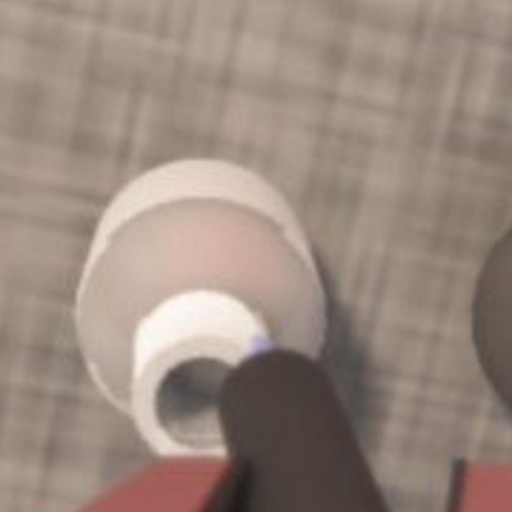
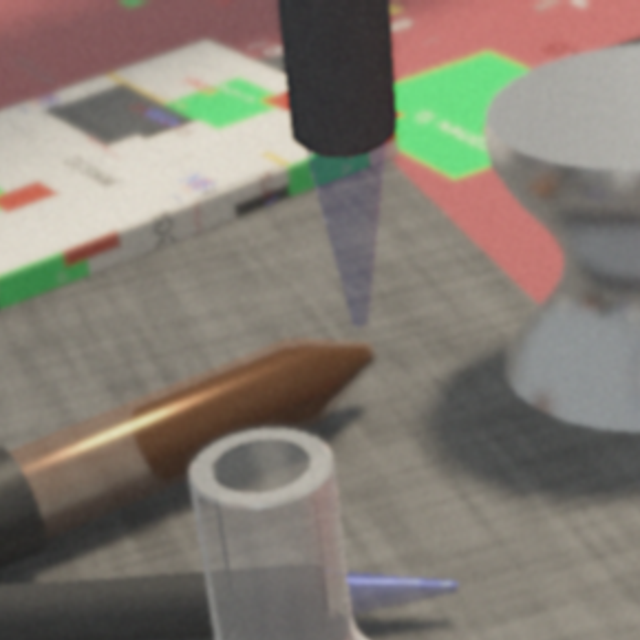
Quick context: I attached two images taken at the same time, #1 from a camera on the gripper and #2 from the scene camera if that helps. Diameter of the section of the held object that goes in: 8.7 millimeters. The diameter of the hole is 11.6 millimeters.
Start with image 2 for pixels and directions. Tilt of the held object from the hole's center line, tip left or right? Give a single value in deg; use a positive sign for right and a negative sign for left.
-1
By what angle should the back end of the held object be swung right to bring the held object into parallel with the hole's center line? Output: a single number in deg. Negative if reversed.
-1
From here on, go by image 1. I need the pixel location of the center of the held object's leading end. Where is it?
(255, 341)
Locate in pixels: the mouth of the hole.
(203, 403)
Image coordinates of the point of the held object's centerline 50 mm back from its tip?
(308, 501)
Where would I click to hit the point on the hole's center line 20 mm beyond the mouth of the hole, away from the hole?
(204, 456)
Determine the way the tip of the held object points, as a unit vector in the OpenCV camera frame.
[-0.23, -0.25, 0.94]
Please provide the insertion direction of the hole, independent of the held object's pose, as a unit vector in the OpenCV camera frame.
[-0.18, -0.24, 0.95]
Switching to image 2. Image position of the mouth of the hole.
(260, 465)
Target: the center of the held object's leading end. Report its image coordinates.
(360, 323)
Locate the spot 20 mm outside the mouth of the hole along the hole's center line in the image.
(239, 311)
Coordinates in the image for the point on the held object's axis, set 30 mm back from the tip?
(339, 67)
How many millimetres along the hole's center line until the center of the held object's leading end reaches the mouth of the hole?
16.4 mm
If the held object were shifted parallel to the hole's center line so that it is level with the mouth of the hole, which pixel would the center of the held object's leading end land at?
(373, 449)
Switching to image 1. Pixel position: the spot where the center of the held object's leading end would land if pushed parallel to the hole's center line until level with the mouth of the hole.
(251, 307)
